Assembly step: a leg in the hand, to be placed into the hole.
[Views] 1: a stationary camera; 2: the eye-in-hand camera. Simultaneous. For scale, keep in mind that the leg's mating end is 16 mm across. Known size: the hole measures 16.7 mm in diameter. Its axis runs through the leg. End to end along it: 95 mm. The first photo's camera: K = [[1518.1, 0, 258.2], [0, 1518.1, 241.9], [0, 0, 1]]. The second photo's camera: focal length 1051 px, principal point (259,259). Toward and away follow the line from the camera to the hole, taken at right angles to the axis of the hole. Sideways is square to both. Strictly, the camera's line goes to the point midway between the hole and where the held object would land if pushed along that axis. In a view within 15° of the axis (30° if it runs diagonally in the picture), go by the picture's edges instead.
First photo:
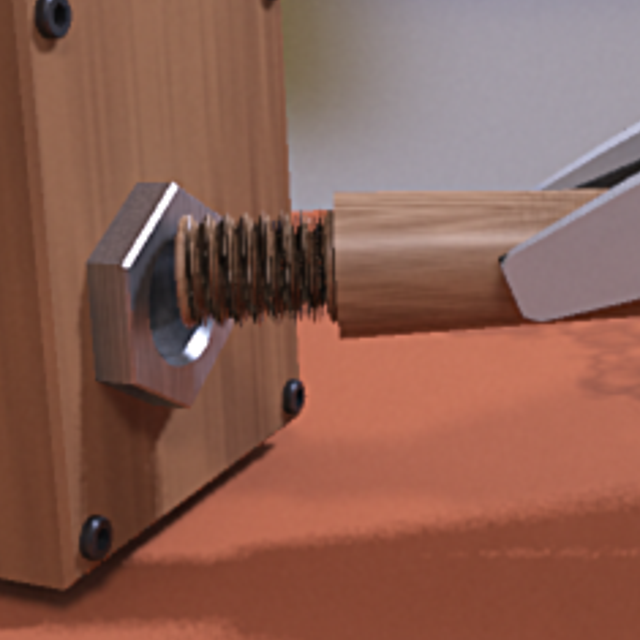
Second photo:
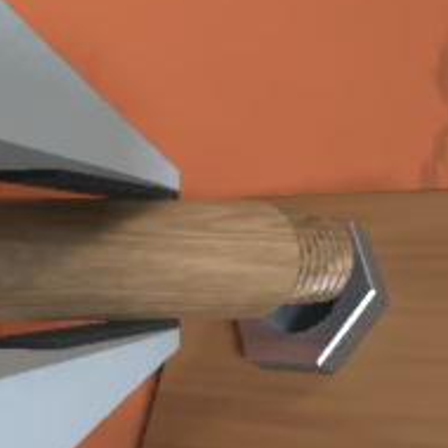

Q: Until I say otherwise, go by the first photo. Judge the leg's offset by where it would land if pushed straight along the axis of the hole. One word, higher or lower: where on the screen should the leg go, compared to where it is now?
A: lower

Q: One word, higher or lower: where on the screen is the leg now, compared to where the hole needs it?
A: higher

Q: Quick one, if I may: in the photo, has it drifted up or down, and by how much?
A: Up, 3.6 mm

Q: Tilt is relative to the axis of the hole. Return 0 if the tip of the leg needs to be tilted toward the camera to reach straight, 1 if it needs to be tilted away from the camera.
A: 1

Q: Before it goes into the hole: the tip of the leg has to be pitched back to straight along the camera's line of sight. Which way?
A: Away from the lens

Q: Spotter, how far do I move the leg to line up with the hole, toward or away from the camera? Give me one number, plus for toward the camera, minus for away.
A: -6.2 mm

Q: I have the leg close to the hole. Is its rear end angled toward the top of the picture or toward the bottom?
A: Top
